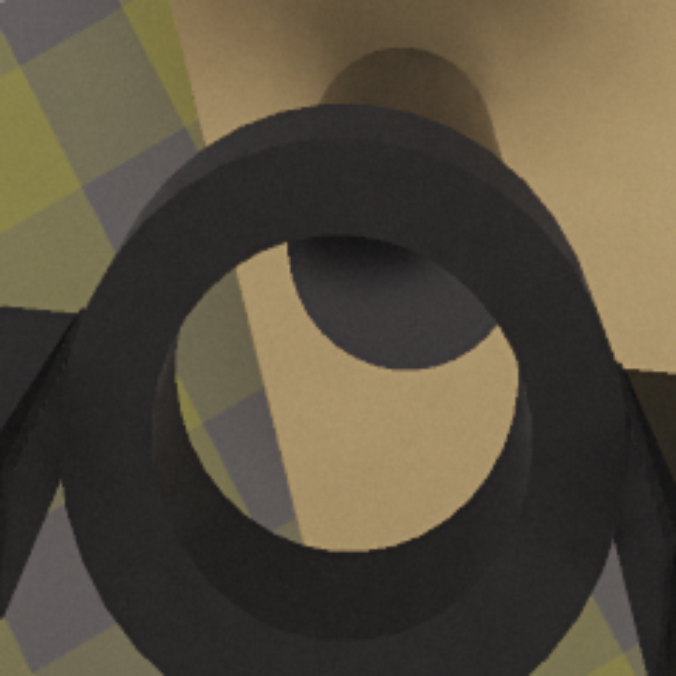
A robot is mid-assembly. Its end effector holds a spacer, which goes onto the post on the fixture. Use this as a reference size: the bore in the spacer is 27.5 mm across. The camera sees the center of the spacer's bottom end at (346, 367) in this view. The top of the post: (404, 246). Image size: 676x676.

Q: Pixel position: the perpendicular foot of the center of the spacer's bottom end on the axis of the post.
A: (408, 412)
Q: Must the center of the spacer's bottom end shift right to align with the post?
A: Yes
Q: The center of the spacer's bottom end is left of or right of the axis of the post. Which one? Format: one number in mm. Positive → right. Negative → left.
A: -5
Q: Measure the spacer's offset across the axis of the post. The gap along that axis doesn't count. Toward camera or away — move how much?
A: 3 mm away from the camera.
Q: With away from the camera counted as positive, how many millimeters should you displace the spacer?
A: 3 mm
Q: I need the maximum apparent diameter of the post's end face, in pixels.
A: 246 px
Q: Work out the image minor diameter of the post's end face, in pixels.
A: 233 px
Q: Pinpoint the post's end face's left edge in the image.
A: (287, 241)
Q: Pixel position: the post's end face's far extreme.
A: (401, 370)
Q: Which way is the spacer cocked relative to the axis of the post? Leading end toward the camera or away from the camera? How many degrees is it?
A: 0.0°
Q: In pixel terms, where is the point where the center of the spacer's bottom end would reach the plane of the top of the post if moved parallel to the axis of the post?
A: (358, 213)
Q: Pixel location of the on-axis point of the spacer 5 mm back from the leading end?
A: (342, 408)
